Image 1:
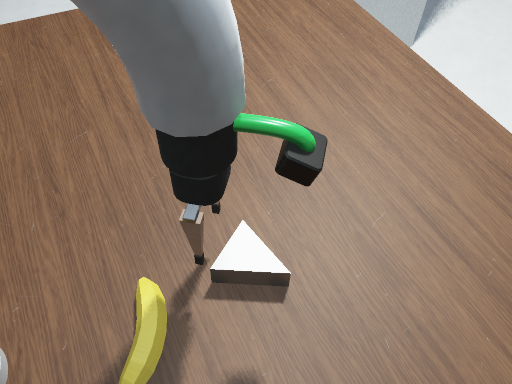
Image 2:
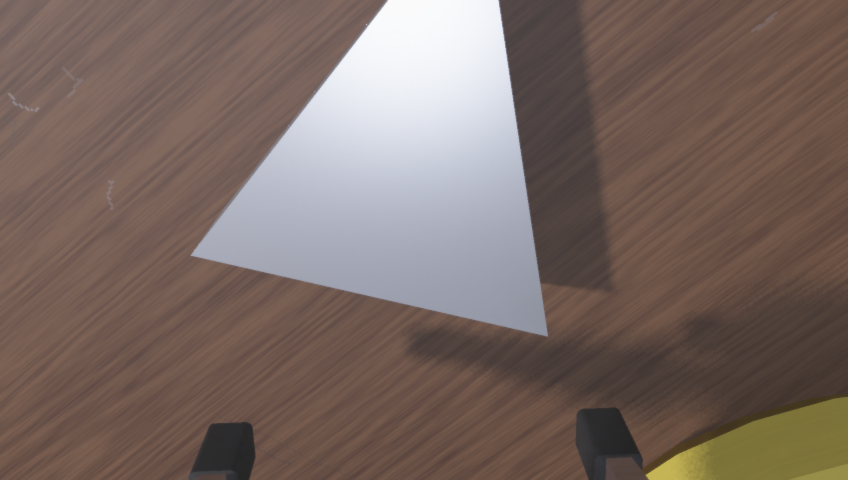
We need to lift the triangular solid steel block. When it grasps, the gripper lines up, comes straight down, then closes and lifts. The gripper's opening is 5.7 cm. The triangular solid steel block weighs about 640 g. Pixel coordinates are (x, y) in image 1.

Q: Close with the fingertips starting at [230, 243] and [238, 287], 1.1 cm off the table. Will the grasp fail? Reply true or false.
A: true
